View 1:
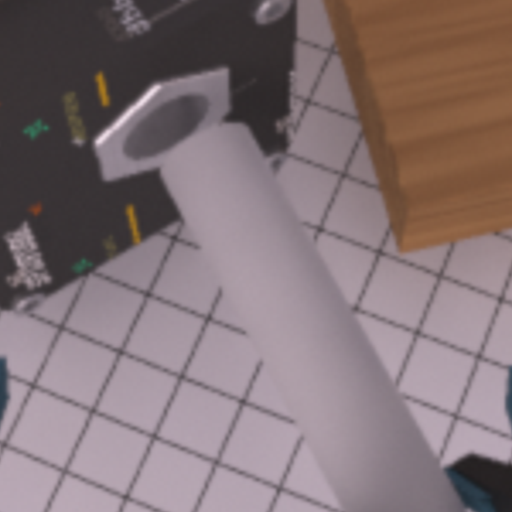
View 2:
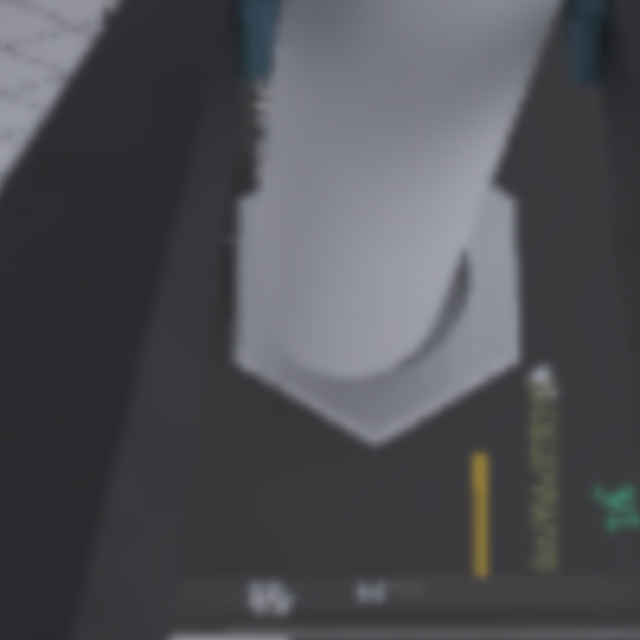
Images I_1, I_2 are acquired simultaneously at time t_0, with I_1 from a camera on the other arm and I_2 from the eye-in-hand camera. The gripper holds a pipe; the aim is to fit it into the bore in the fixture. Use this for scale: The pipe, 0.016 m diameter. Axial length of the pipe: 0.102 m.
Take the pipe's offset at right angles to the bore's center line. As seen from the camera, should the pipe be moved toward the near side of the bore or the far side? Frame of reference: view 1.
far

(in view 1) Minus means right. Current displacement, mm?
-3 mm

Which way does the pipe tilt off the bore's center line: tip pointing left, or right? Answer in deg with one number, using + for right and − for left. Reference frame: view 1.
5

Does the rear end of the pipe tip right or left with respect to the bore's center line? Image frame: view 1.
left

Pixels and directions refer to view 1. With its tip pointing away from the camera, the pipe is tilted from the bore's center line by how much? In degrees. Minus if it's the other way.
1

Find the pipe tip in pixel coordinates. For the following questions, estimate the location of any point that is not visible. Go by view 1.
(204, 152)

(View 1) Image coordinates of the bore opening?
(166, 127)

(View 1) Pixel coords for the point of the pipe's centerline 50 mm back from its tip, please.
(354, 419)

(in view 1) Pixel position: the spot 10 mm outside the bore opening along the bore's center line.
(198, 173)

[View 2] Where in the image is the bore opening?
(377, 276)

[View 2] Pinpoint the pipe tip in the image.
(348, 281)

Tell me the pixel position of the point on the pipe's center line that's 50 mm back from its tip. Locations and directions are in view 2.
(398, 73)

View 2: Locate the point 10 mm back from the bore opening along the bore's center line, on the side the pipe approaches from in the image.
(375, 243)

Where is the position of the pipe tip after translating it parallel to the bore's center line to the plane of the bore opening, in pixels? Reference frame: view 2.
(351, 308)

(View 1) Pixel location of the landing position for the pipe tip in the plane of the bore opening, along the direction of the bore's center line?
(177, 112)

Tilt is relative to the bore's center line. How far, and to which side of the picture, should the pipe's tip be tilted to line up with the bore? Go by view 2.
5° to the right

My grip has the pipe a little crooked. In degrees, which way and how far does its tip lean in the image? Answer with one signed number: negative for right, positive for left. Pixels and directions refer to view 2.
5°
